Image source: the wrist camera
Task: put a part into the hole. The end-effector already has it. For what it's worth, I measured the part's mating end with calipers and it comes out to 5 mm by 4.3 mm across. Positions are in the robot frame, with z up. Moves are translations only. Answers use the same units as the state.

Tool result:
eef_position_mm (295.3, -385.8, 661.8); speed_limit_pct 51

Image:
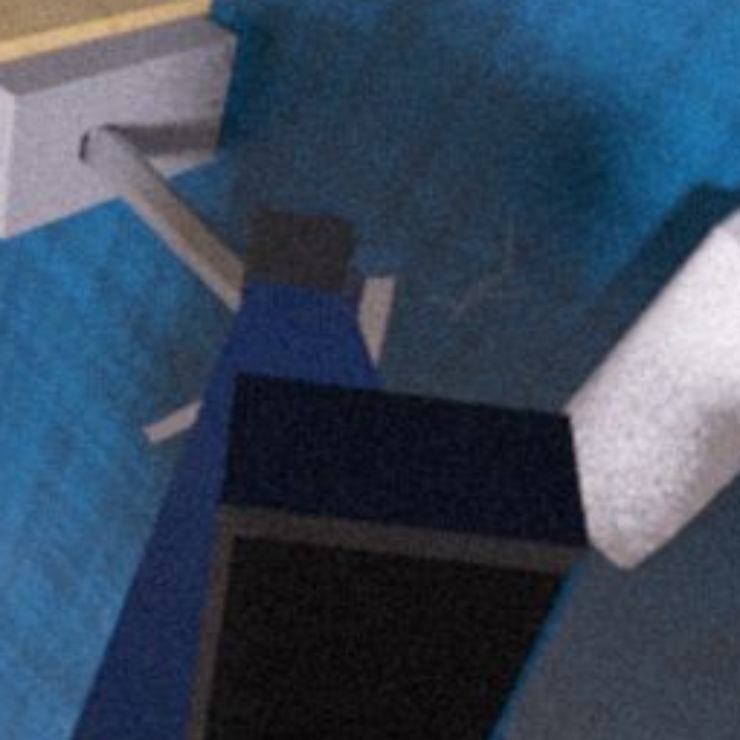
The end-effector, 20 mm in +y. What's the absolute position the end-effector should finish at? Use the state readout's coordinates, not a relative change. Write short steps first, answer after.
Now at (295.3, -385.8, 661.8)
Move by (0.0, 20.0, 0.0)
x: 295.3 + 0.0 = 295.3
y: -385.8 + 20.0 = -365.8
z: 661.8 + 0.0 = 661.8
Answer: (295.3, -365.8, 661.8)
